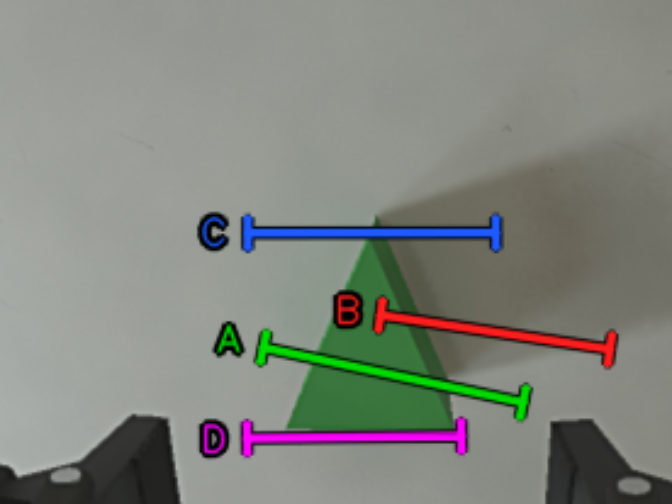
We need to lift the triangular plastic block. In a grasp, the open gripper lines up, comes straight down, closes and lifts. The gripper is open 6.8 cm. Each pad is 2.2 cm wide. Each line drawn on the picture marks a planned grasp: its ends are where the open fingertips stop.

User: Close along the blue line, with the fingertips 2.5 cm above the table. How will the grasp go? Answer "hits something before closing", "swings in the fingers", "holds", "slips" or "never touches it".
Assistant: holds
